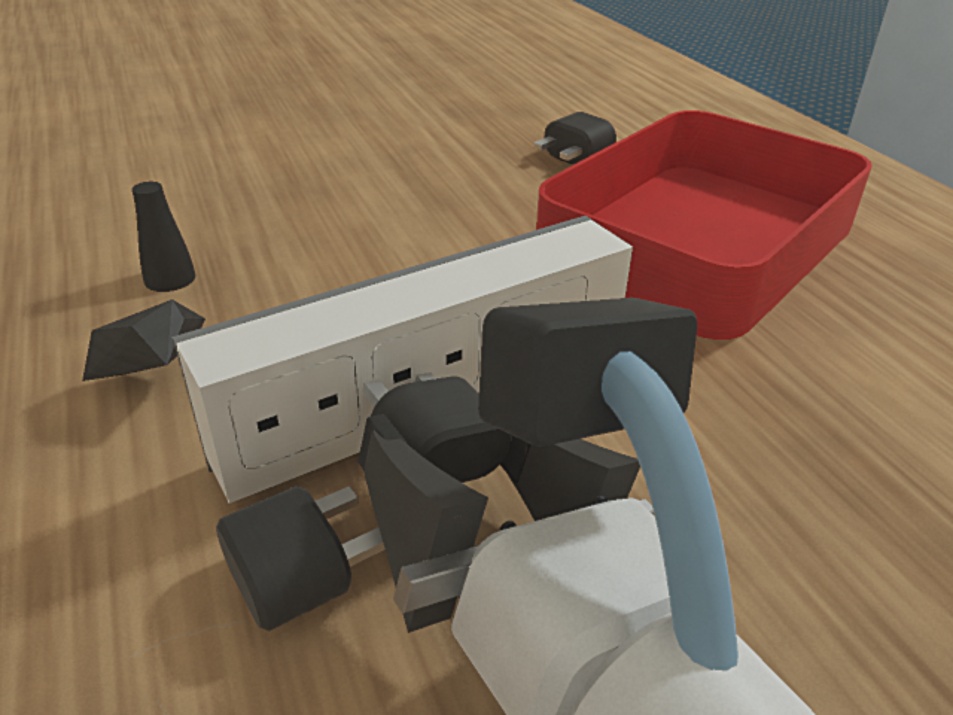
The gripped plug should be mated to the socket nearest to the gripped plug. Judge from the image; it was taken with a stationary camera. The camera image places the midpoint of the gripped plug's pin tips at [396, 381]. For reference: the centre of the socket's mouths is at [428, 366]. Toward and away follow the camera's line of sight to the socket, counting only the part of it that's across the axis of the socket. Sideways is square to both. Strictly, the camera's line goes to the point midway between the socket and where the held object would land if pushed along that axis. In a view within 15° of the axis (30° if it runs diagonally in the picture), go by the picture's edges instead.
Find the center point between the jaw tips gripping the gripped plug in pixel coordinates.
[433, 427]

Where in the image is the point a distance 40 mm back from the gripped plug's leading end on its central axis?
[454, 448]

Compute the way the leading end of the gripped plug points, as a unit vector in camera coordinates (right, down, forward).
[-0.55, -0.54, 0.64]

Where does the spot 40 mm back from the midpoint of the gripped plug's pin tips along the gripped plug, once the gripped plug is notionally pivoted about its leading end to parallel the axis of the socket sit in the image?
[451, 446]

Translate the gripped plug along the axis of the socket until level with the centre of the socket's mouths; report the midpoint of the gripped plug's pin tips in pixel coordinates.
[395, 380]

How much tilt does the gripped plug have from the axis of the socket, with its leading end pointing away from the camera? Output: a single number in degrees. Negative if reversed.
-2.4

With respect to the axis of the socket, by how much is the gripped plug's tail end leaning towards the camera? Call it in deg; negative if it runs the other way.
-2.4

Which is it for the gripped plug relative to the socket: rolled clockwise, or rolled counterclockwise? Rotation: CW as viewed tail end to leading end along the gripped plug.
clockwise

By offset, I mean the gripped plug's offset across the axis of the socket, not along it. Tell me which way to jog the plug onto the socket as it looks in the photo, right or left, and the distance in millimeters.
Right, 12.4 millimeters

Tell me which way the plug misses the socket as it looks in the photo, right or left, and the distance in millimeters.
Left, 12.4 millimeters
